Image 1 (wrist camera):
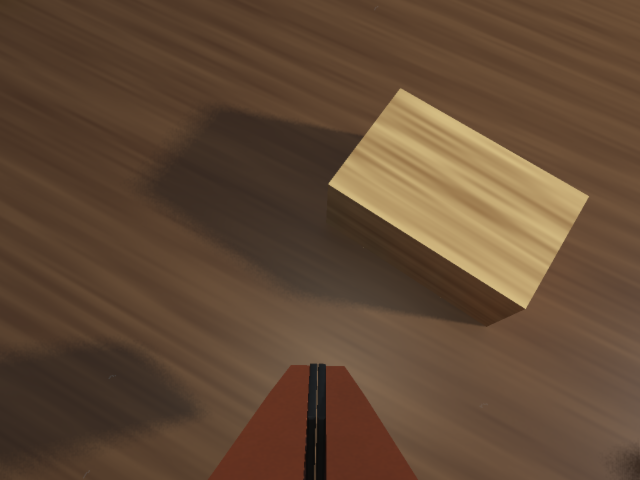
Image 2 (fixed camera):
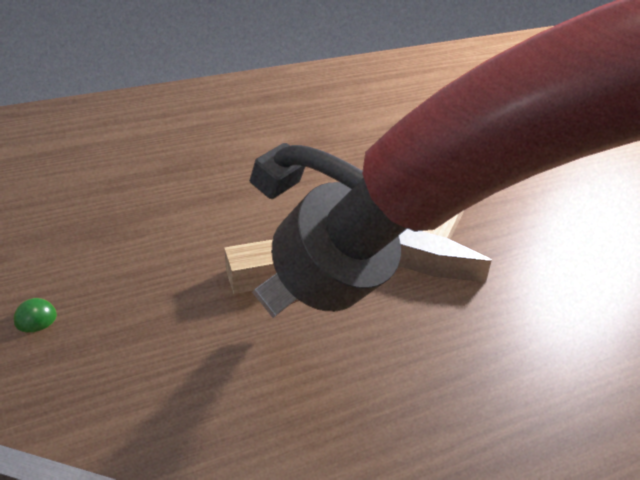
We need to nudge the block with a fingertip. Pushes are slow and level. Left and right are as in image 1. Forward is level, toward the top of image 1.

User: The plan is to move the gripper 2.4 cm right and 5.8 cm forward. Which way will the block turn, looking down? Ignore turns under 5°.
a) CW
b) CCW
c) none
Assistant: a
